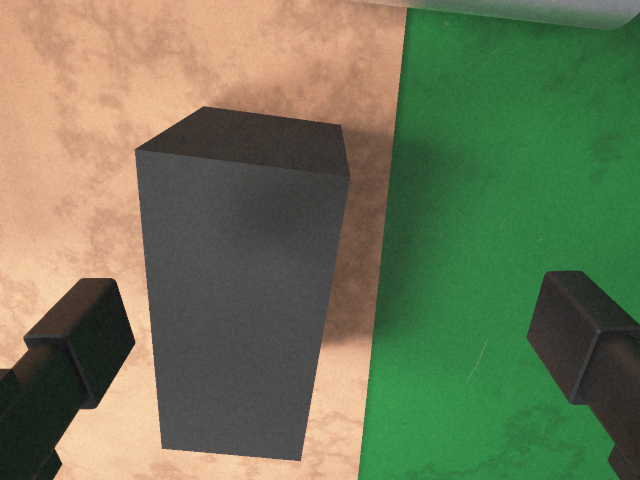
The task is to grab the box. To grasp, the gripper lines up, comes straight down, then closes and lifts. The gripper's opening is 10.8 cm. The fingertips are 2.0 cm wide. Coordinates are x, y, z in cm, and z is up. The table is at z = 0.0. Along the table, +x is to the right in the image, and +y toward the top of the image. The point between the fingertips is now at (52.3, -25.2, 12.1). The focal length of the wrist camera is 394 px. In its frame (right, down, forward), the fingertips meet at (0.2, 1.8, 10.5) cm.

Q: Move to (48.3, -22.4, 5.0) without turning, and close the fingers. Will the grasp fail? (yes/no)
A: no

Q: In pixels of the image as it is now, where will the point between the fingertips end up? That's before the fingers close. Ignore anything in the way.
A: (225, 139)

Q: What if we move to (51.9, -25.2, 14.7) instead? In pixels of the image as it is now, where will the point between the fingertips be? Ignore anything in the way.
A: (309, 390)

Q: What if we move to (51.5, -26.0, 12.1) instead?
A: (298, 332)
